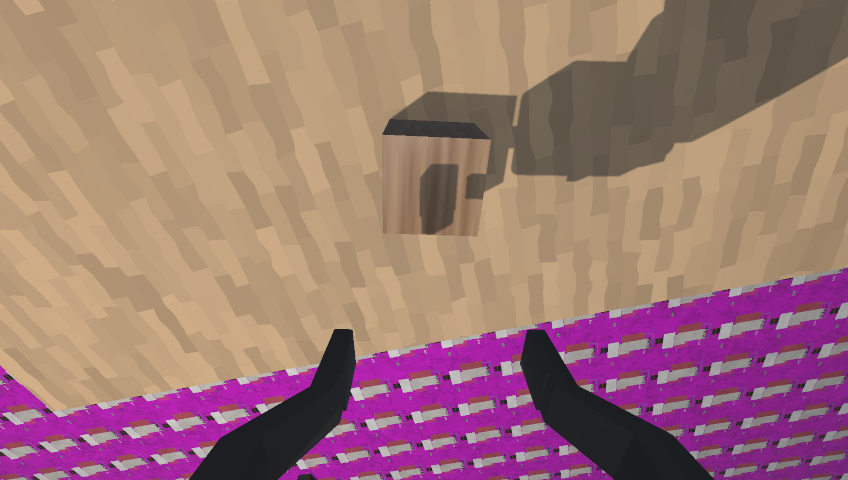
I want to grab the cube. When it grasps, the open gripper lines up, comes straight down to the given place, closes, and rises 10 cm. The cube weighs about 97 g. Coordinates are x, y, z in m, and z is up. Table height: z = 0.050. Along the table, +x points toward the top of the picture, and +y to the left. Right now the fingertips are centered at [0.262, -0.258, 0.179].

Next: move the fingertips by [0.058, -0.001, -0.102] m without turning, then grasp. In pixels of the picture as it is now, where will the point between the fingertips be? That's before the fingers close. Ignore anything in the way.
[432, 142]

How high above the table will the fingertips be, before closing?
0.027 m

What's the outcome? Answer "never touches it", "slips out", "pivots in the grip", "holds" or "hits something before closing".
holds
